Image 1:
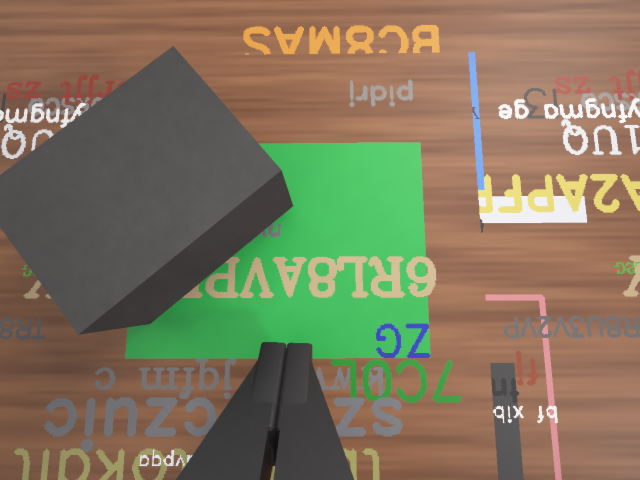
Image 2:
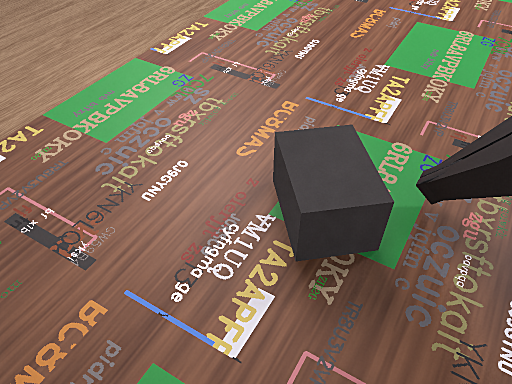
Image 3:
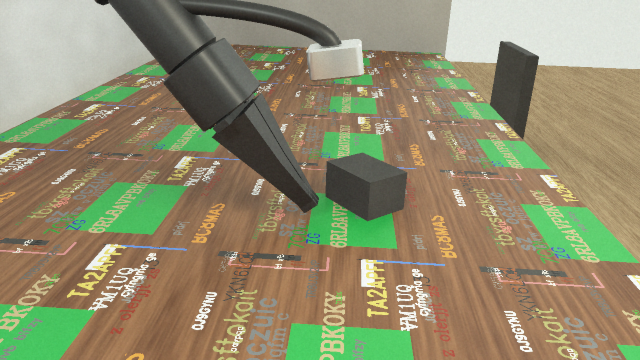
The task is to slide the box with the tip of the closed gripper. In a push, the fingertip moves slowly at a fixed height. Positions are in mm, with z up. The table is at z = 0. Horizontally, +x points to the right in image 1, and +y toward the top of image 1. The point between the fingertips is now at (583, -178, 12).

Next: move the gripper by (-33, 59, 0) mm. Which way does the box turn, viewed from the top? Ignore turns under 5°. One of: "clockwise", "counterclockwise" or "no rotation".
counterclockwise

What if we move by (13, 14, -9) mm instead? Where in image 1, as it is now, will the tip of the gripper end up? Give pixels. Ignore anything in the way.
(333, 311)

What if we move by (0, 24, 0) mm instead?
(288, 277)
